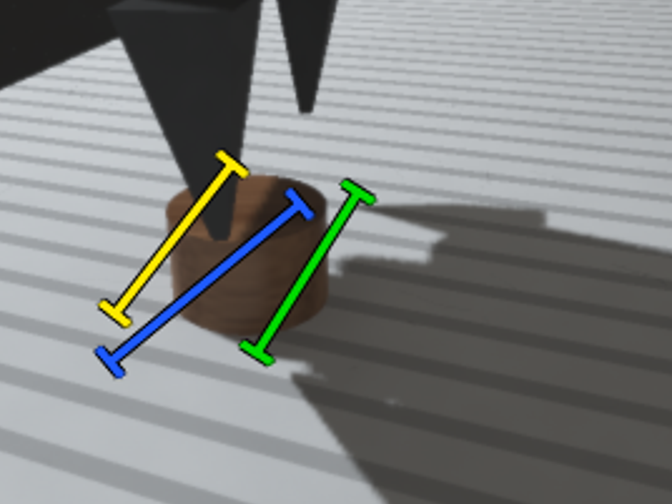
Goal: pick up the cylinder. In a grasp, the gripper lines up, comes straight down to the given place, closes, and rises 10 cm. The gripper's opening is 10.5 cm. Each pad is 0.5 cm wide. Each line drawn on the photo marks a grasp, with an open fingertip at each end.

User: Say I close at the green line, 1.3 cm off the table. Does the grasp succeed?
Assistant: No.
